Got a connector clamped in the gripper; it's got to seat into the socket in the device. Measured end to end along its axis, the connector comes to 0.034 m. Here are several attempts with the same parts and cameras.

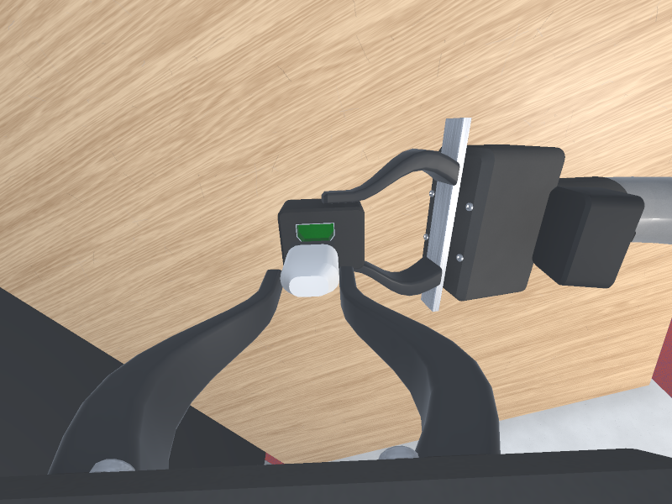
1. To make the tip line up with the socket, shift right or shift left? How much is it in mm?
0 mm

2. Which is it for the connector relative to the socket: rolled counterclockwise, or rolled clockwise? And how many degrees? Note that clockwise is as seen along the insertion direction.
0°

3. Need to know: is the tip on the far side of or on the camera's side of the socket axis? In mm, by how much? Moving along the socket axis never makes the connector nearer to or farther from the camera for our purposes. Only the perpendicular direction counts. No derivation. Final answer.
0 mm

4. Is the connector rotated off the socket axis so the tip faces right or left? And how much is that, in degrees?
0°
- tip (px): (313, 251)
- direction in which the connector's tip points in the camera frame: [-0.02, -0.40, 0.92]
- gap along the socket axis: 25 mm

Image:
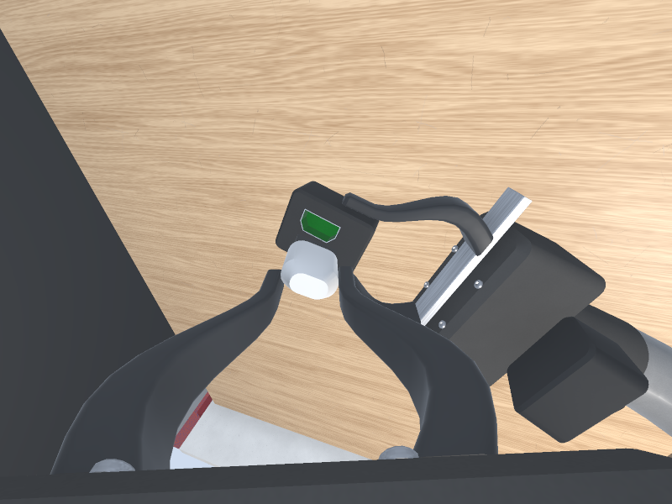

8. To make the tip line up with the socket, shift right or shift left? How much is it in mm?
4 mm left

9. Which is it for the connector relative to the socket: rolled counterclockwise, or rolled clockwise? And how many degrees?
0°

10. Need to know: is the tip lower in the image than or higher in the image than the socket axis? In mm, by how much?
6 mm lower

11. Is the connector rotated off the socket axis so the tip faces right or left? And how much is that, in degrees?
16° left
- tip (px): (313, 251)
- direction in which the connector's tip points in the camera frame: [-0.02, -0.40, 0.92]
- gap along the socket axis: 20 mm

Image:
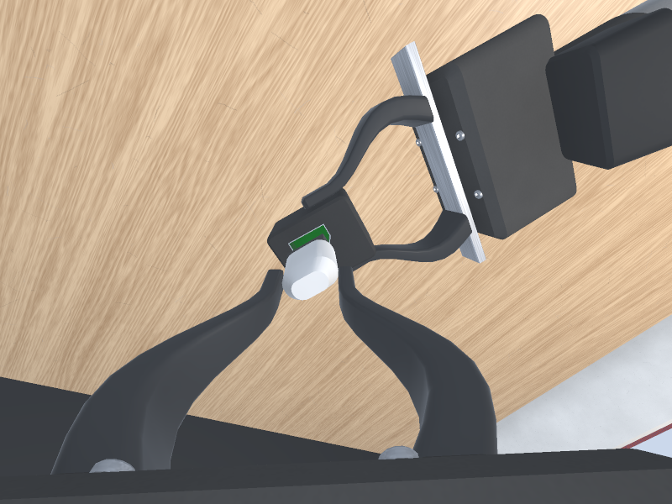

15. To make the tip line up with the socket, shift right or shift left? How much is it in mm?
0 mm

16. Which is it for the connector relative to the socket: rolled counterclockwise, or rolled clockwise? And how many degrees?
1° counterclockwise

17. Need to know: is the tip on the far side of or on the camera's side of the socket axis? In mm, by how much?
0 mm

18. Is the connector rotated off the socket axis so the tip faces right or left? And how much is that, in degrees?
2° left
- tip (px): (310, 252)
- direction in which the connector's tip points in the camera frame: [-0.07, -0.38, 0.92]
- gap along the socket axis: 12 mm

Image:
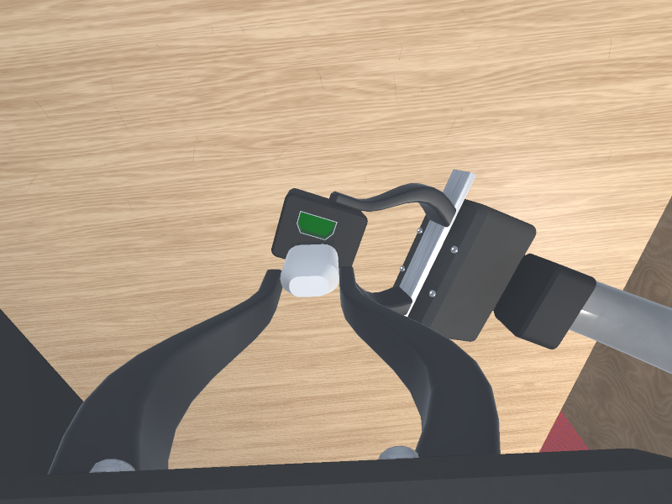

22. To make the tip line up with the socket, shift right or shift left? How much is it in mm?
2 mm right

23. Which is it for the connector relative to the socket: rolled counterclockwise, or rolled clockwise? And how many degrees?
20° counterclockwise

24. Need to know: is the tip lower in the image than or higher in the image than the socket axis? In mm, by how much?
6 mm lower

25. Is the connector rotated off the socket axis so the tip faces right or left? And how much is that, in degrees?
3° right
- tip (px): (313, 251)
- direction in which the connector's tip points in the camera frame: [-0.02, -0.40, 0.92]

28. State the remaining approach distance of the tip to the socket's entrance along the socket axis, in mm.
Can't tell exactly when looking along the axis: about 17 to 35 mm. A side view would help.
